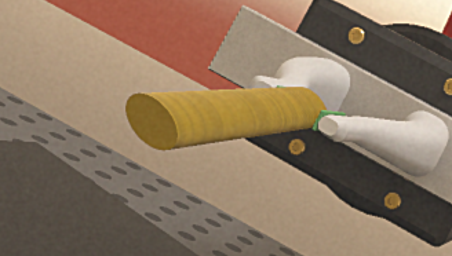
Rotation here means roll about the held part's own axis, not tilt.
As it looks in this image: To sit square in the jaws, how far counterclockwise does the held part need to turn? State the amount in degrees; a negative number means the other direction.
17.6
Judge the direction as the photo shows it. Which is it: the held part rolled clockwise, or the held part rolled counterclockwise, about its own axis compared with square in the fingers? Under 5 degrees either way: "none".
Clockwise
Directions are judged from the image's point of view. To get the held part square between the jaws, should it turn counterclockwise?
Yes
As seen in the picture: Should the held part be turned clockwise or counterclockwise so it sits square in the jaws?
Counterclockwise
